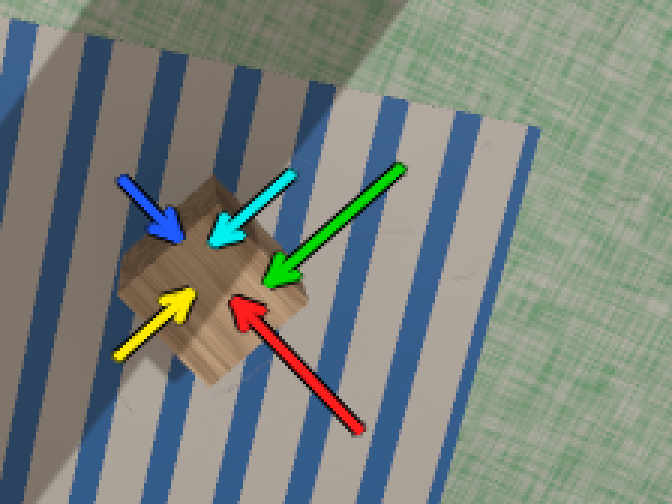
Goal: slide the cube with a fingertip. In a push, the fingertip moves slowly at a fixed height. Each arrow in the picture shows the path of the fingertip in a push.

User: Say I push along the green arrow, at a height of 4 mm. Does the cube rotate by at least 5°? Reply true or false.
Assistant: true
